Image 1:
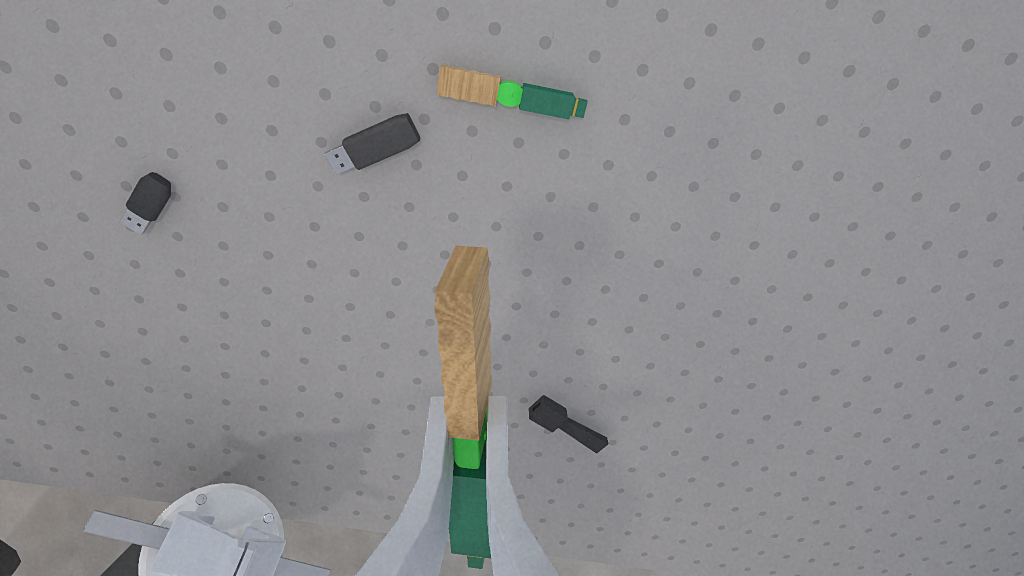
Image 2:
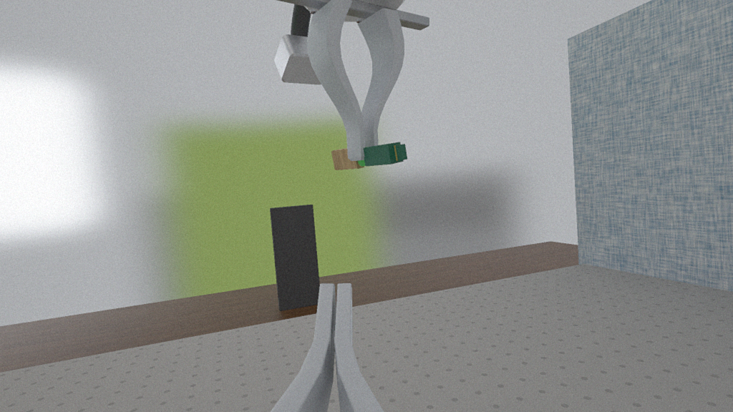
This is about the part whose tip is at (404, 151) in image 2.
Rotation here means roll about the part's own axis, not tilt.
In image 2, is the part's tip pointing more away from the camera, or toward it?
Toward

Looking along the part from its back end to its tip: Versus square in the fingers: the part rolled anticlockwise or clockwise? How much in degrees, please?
Clockwise, 9°

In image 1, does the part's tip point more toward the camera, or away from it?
Away
